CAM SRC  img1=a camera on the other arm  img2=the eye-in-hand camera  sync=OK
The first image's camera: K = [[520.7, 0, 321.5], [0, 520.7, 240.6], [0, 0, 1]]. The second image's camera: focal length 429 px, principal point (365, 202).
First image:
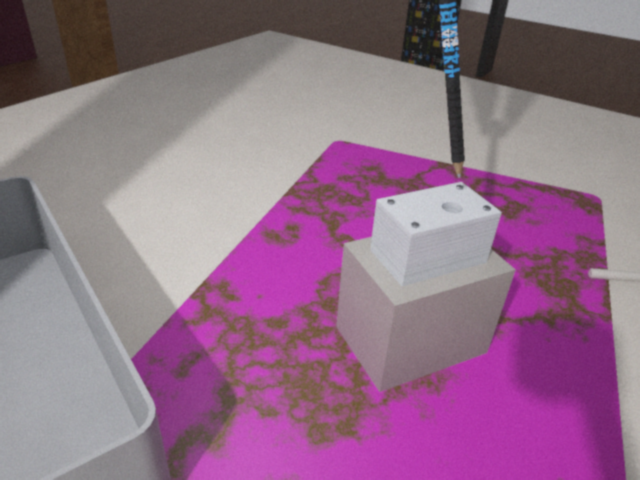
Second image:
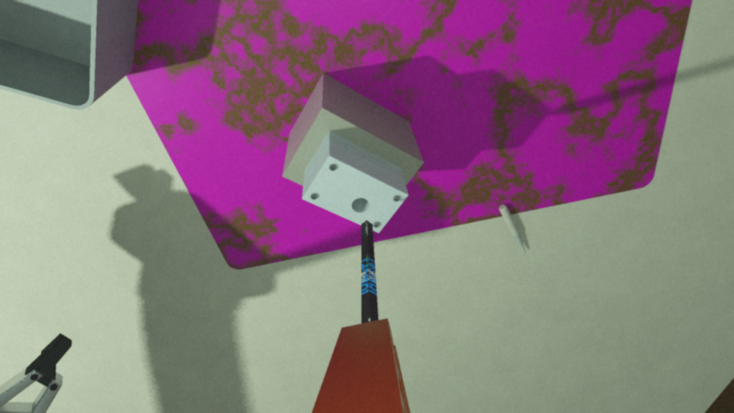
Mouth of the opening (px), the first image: (452, 207)
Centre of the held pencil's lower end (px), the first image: (459, 177)
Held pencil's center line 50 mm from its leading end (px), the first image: (452, 81)
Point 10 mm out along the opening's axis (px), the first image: (455, 191)
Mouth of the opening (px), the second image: (360, 205)
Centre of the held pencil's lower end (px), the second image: (366, 220)
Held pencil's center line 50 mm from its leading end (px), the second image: (367, 259)
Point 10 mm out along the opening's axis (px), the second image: (361, 214)
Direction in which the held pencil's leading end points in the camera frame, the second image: [-0.01, -0.34, 0.94]
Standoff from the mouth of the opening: 17.0 mm
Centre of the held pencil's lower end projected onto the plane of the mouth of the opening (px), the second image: (364, 204)
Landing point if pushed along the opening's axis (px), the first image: (452, 205)
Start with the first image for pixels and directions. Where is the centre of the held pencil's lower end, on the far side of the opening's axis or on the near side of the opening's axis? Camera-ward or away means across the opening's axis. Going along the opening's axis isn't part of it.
Far side
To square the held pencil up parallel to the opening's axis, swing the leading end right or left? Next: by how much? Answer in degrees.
Left, 15 deg
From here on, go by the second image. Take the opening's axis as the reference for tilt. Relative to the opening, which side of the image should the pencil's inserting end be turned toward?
Left
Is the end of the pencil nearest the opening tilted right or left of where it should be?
right
